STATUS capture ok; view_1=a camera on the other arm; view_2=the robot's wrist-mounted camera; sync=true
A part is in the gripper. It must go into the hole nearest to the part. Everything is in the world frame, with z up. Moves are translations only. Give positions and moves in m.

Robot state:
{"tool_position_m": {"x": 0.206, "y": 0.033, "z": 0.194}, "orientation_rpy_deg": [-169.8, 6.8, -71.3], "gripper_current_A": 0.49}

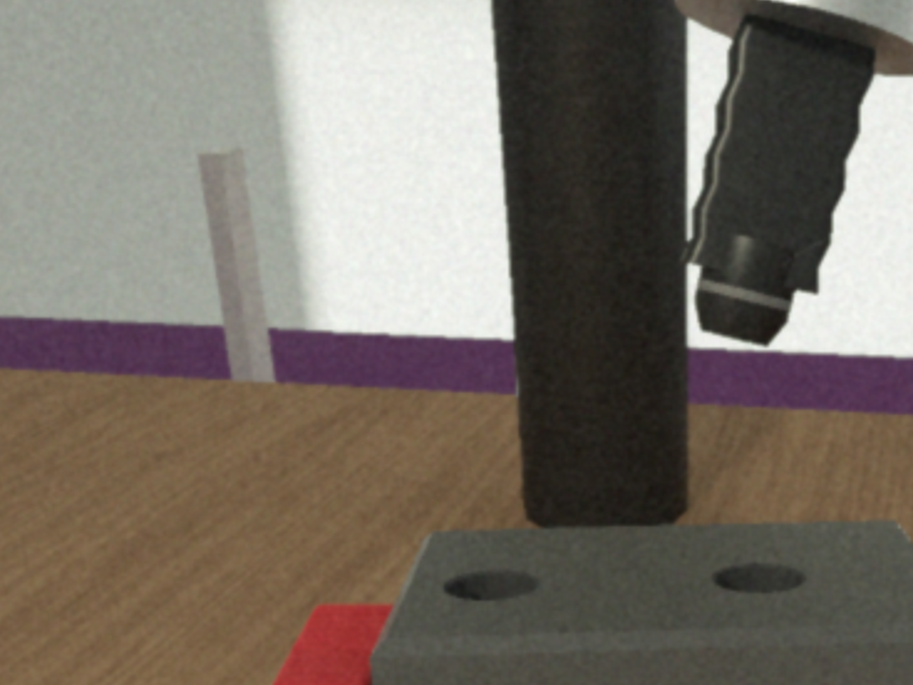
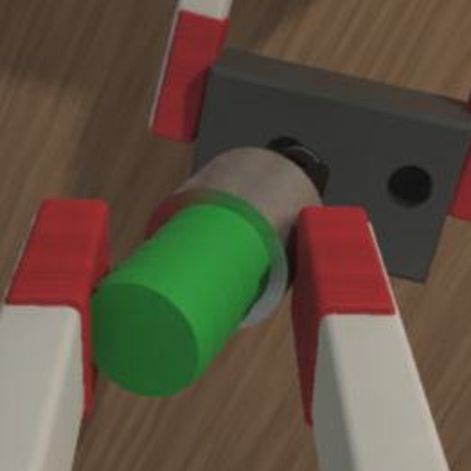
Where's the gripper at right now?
{"x": 0.206, "y": 0.033, "z": 0.194}

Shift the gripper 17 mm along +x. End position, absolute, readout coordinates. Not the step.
{"x": 0.223, "y": 0.033, "z": 0.194}
